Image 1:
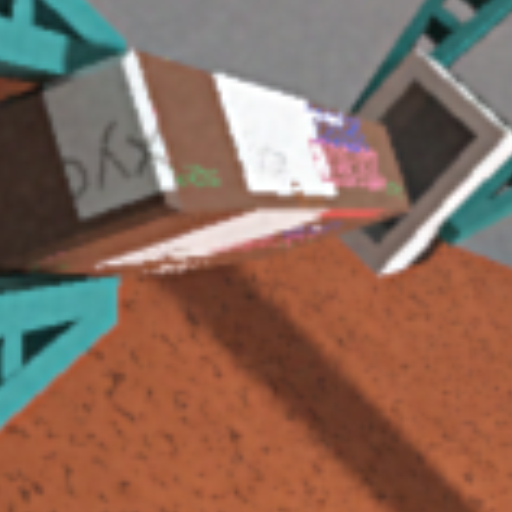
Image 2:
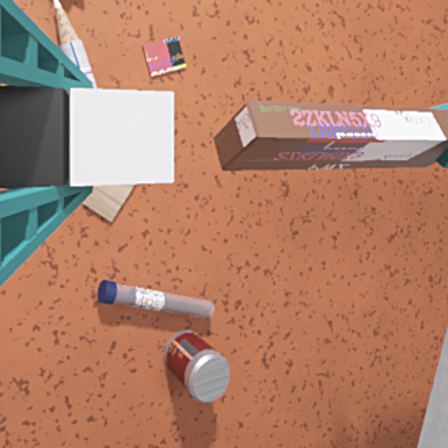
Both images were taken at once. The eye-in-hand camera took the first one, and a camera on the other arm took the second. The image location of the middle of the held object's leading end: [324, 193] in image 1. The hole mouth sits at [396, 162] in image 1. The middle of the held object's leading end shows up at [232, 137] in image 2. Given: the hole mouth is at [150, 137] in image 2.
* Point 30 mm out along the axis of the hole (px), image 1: [356, 156]
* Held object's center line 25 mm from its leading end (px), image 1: [273, 191]
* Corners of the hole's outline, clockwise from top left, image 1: [415, 78], [478, 136], [376, 246], [316, 187]
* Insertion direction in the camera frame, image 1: [0.25, 0.01, 0.97]
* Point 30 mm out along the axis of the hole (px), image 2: [248, 137]
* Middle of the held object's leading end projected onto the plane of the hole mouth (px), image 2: [141, 137]
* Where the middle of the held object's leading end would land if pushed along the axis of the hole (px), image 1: [366, 194]
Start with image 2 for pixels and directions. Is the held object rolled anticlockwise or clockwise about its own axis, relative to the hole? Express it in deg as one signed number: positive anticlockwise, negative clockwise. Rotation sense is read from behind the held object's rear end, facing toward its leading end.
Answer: -29
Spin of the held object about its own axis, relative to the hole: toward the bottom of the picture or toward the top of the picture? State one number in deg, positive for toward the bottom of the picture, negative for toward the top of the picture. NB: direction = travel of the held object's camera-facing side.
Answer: -29
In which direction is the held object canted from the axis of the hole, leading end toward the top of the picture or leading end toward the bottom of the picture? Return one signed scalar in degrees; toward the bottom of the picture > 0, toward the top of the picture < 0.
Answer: -1
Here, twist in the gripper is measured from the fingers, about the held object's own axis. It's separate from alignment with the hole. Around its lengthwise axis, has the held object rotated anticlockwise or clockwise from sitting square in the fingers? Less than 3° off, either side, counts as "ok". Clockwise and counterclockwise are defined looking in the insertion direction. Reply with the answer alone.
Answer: Anticlockwise
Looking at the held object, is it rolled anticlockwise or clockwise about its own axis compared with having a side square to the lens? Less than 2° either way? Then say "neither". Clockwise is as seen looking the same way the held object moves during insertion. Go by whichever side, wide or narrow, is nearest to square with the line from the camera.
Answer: Clockwise
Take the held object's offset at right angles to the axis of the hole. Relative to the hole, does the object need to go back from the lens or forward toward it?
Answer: Forward toward the lens, 7 mm.
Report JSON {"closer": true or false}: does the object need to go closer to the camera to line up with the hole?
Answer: {"closer": true}
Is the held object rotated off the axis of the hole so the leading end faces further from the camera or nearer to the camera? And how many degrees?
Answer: 0°
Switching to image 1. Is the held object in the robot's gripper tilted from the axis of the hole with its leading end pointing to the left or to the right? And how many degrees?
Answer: 1° right
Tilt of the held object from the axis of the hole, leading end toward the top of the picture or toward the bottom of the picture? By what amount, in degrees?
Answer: 0°
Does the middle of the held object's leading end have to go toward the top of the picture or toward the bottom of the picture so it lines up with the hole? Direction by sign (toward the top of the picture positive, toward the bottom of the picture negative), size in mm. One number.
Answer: 5
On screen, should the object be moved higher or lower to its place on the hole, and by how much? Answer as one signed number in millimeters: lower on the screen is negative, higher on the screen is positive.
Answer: +5 mm
